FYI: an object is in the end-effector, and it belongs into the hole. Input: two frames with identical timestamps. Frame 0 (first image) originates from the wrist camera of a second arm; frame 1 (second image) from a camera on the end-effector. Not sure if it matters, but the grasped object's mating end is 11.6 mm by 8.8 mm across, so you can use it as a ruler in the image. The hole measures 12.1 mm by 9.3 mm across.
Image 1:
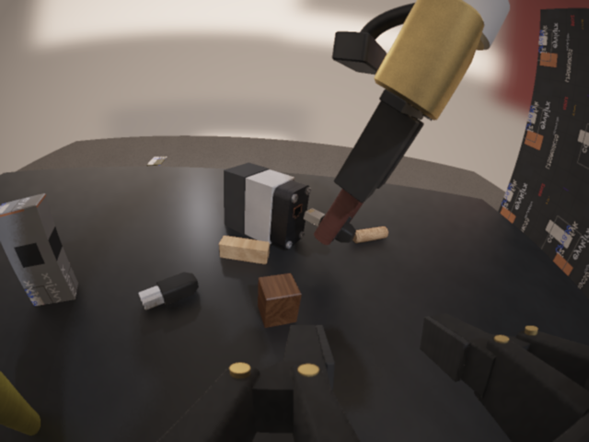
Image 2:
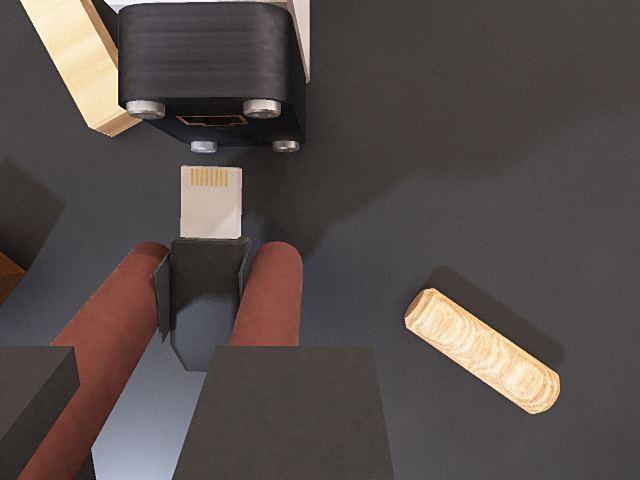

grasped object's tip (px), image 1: (307, 213)
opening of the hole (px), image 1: (297, 210)
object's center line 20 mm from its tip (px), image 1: (328, 223)
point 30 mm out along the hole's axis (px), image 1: (328, 222)
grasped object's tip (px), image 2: (212, 166)
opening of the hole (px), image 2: (213, 120)
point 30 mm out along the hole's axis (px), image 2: (213, 261)
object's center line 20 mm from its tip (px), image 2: (211, 260)
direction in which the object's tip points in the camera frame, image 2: [0.03, -0.99, -0.10]
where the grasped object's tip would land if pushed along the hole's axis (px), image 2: (212, 119)
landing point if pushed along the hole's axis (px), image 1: (297, 209)

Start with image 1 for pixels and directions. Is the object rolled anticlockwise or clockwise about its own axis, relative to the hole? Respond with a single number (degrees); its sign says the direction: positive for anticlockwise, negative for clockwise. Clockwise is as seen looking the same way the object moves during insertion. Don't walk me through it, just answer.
-2

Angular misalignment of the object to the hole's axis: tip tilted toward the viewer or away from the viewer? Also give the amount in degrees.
1 degree toward

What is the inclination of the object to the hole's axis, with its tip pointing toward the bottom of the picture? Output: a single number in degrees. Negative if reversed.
-6

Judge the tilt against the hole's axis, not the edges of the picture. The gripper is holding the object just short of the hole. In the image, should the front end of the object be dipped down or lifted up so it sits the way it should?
down

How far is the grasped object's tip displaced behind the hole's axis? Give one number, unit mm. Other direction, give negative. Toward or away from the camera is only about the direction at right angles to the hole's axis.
-0.5
